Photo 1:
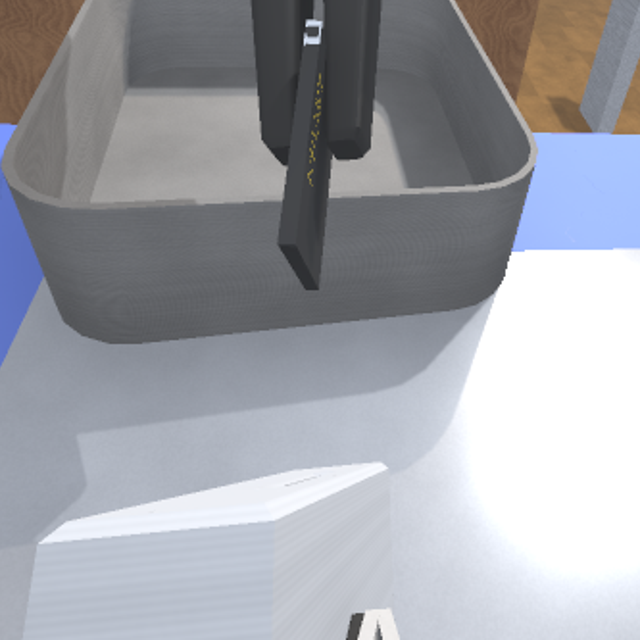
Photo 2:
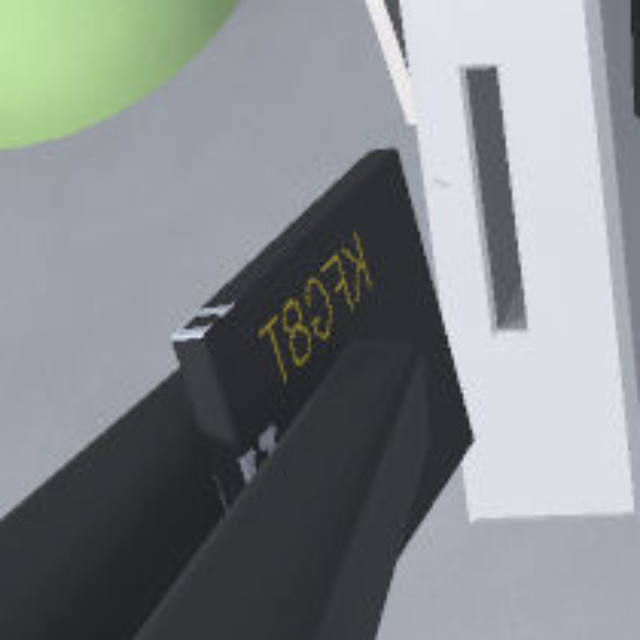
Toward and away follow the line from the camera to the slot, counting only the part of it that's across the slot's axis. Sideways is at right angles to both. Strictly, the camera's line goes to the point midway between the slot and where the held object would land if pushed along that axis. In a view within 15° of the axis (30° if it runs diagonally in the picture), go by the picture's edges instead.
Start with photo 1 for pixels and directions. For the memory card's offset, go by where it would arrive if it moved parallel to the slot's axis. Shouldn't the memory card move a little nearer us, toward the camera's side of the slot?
No

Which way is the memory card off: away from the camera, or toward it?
toward

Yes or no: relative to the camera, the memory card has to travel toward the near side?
No

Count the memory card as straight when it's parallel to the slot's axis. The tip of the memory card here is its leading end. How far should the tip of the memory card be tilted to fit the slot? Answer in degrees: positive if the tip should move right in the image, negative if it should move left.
+5°

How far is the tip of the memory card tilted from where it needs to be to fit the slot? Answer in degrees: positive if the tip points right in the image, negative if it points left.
-5°
